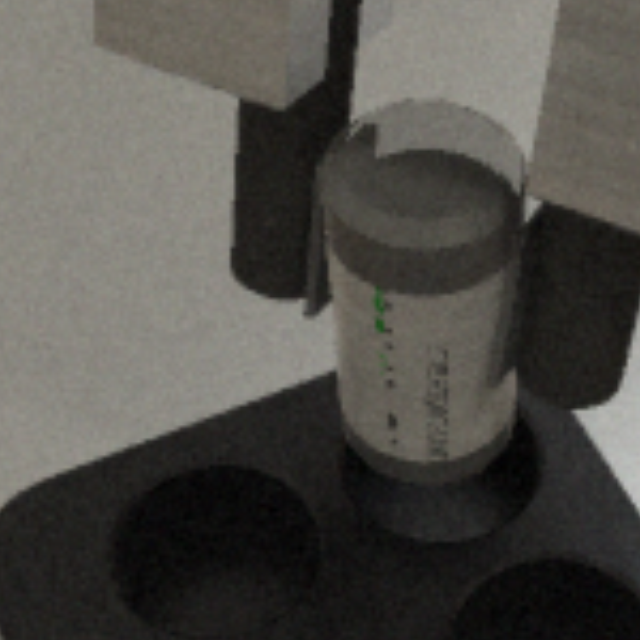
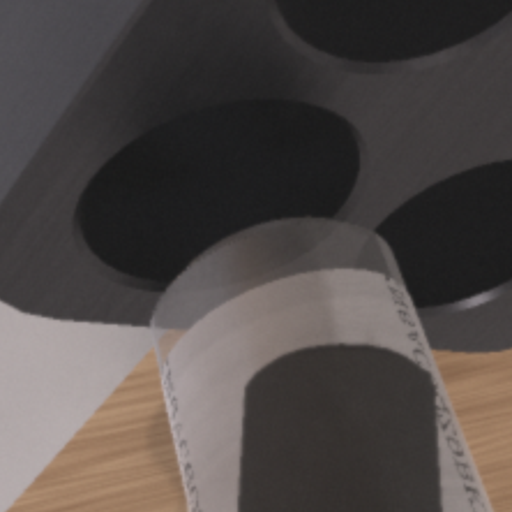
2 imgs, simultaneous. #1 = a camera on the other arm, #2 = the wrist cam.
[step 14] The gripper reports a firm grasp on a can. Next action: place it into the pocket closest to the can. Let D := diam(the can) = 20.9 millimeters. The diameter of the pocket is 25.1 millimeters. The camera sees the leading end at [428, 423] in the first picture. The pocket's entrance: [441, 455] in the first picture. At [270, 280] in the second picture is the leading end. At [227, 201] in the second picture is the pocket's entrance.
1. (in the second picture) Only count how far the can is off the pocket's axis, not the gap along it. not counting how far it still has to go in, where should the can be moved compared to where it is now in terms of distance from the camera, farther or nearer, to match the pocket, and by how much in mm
nearer, 1.1 mm
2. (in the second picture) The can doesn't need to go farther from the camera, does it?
No, it doesn't.
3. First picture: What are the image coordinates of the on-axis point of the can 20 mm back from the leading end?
[426, 317]
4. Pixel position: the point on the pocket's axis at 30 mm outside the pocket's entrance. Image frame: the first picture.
[441, 300]
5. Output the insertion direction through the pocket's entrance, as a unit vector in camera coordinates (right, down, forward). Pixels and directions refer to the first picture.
[-0.01, 0.55, 0.83]
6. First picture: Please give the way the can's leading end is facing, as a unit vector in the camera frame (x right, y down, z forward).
[-0.01, 0.55, 0.83]
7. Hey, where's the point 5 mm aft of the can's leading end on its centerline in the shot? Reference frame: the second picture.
[285, 330]
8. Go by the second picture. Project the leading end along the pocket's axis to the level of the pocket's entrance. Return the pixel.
[246, 203]
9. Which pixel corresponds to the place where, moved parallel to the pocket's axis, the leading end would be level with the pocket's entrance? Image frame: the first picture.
[428, 462]
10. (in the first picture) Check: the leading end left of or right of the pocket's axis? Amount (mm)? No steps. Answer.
1.6 mm left
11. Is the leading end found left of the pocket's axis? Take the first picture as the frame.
Yes
